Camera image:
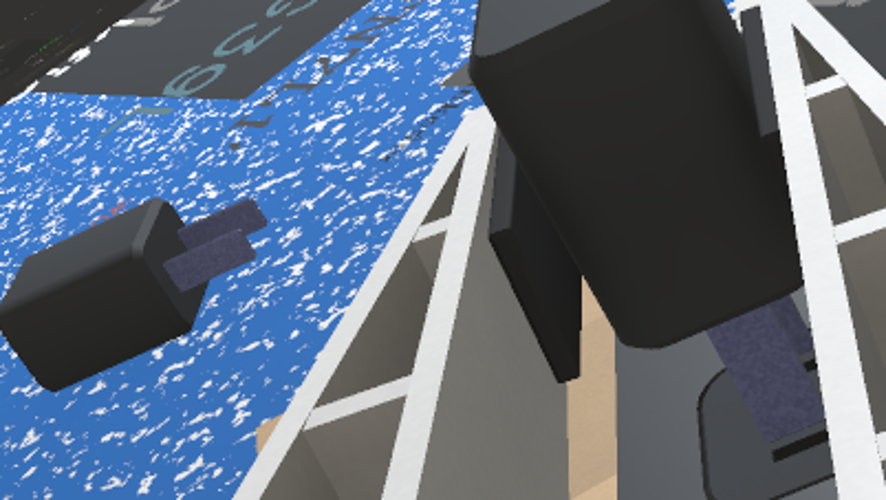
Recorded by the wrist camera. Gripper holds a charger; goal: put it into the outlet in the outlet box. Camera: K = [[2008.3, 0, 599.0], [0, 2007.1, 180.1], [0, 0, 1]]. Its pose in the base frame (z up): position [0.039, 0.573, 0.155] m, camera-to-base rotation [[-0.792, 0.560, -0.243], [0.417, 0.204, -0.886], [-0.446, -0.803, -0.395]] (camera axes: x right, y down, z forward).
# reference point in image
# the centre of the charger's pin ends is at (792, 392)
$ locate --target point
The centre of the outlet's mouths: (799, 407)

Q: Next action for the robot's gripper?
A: It's lined up and straight, so push it straight in.
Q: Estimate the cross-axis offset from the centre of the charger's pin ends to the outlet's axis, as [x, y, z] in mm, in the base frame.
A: [0.1, 0.2, 0.0]
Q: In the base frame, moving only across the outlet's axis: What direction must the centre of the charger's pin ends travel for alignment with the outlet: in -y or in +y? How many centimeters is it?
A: 0.0 cm
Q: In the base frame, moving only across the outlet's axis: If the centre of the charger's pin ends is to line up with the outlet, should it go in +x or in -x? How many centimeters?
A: 0.0 cm
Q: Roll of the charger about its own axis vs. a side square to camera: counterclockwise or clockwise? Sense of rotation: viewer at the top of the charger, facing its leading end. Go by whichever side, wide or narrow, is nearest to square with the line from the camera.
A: clockwise
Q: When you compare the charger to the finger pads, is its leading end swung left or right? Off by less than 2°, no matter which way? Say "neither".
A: right
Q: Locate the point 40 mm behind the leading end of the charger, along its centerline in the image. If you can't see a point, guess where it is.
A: (609, 50)
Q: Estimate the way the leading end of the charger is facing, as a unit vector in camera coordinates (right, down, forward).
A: [0.44, 0.80, 0.40]
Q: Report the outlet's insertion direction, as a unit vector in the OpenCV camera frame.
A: [0.45, 0.80, 0.39]
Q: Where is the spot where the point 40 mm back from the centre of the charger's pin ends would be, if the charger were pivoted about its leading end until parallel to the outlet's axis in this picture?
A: (608, 50)
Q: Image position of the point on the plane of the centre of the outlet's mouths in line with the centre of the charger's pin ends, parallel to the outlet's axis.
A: (799, 405)
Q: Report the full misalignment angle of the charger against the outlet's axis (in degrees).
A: 0.1°
